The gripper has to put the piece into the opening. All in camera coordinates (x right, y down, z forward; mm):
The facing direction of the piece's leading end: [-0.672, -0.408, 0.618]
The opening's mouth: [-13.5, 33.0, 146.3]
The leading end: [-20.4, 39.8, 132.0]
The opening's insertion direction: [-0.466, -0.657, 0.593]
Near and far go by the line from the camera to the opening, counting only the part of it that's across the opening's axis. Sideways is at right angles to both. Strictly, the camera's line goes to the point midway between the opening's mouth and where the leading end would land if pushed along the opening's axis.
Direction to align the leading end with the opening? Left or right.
right
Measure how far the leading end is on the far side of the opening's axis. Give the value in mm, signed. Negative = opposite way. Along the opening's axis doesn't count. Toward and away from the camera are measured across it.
-7.6
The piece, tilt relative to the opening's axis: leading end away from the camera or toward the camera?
away
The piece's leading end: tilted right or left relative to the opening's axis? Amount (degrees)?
left, 16.4°
